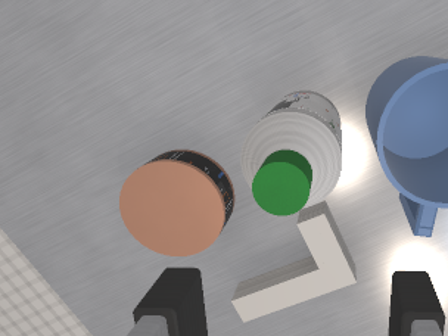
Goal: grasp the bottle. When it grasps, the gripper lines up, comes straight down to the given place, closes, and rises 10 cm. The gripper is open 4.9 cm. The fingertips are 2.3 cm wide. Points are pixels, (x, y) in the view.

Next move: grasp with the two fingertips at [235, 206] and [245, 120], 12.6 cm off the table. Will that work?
No
